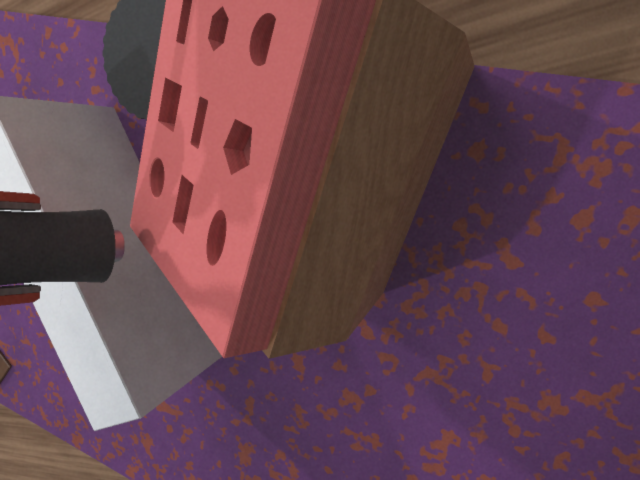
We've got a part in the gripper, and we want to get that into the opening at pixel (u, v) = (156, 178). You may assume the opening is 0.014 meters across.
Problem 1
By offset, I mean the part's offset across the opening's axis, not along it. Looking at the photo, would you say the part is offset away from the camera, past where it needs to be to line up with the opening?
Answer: Yes
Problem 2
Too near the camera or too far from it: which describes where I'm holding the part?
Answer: Too far from it.
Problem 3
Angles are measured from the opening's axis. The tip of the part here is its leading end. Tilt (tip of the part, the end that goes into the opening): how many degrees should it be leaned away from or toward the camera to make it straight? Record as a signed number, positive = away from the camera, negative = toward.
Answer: -6.1°
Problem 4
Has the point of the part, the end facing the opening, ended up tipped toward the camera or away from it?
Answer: Away from it
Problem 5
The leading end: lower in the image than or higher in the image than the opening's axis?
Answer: Lower
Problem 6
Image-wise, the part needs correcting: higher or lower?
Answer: Higher
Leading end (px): (118, 245)
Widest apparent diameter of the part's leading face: 30 px
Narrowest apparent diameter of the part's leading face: 13 px
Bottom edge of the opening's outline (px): (155, 197)
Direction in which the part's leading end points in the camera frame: [0.67, -0.01, 0.75]
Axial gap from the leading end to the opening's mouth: 0.0070 m
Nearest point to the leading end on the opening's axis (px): (135, 176)
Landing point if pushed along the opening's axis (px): (137, 245)
